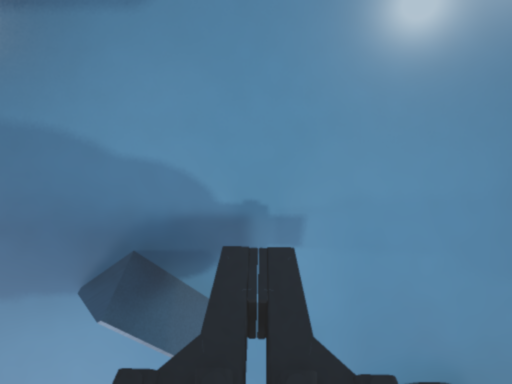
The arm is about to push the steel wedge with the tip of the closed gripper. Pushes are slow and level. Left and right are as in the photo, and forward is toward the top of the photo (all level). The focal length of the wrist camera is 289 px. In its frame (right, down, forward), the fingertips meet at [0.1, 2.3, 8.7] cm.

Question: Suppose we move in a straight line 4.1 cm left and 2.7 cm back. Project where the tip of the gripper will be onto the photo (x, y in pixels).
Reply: [143, 314]

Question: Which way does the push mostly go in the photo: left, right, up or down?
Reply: left

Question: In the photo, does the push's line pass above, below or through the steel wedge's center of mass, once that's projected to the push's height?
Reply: Above it

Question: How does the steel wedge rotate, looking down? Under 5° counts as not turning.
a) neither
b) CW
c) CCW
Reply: c
